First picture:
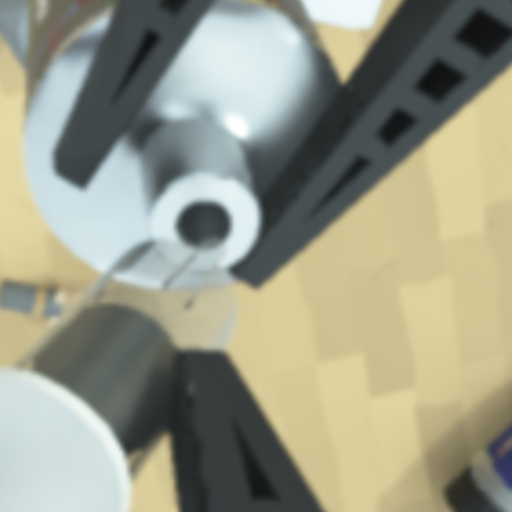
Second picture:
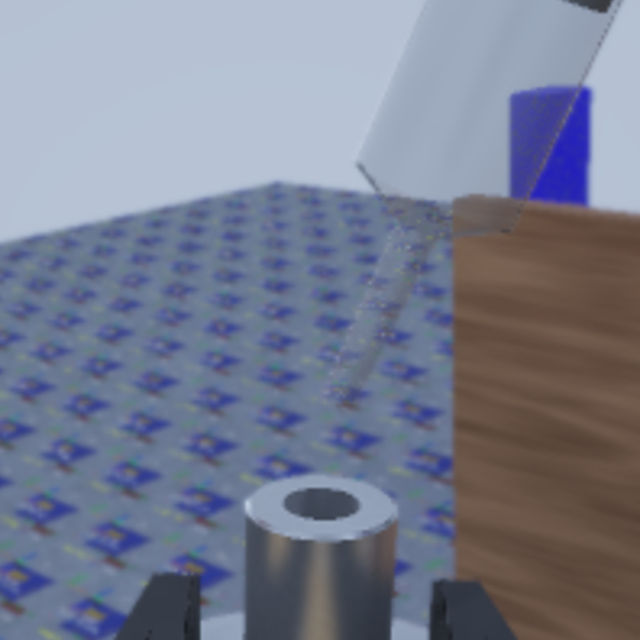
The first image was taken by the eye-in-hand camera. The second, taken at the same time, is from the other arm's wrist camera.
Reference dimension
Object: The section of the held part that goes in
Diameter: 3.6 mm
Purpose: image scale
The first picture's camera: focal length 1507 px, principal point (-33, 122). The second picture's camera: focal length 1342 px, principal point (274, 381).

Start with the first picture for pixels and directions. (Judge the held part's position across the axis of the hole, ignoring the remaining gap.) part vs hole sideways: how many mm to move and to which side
0.7 mm, left
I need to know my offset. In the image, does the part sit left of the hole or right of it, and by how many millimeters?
Right of it, 0.7 mm
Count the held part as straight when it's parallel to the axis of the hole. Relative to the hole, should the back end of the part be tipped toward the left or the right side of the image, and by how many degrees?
Toward the right side, 17 degrees
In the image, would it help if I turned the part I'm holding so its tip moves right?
No
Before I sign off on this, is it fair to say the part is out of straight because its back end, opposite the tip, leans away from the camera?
No
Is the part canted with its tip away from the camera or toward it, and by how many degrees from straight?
Tip away from the camera, 14°
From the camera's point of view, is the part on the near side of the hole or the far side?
The near side.
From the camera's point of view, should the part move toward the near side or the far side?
Toward the far side.
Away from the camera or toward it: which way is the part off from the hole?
toward
